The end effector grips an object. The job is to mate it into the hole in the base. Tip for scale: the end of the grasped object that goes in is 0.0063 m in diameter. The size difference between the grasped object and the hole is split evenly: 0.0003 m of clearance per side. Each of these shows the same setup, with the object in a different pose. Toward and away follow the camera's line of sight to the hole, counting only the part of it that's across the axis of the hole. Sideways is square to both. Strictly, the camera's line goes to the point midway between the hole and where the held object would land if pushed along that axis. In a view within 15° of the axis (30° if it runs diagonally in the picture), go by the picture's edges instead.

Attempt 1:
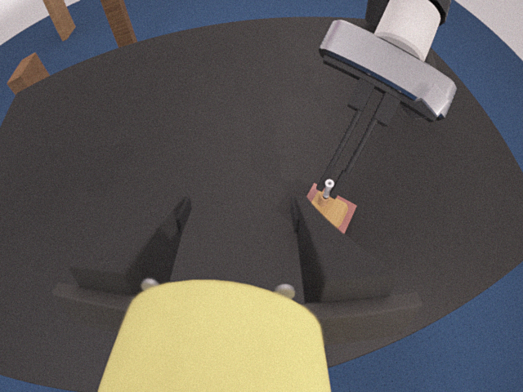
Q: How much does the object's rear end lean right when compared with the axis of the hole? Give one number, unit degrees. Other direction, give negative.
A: -4
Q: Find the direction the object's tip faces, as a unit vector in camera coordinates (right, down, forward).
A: [0.10, 0.42, 0.90]

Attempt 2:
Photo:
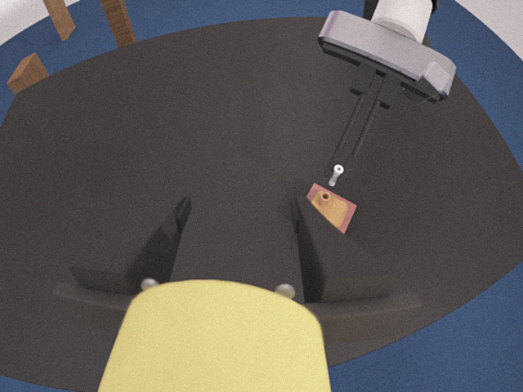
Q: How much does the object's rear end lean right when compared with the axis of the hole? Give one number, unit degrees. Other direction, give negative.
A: 0
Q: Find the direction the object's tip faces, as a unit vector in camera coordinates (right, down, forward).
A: [0.00, 0.44, 0.90]

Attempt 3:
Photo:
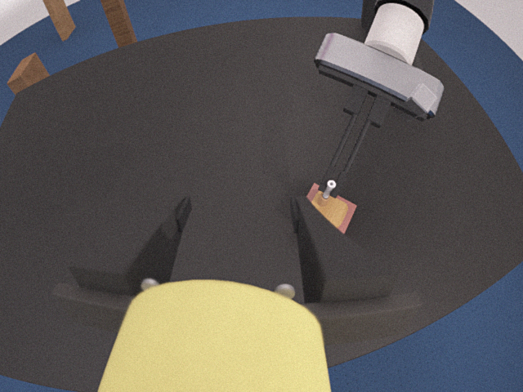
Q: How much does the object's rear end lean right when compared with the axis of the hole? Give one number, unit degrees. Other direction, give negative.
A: 0
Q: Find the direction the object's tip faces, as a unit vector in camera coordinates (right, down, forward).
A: [0.00, 0.44, 0.90]

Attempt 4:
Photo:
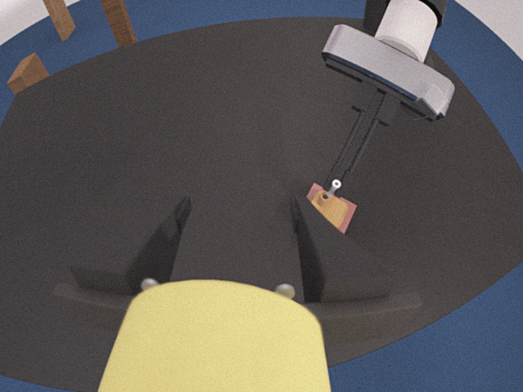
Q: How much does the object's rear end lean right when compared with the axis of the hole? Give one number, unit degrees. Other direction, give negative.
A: +3
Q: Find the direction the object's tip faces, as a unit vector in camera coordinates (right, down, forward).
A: [-0.02, 0.37, 0.93]
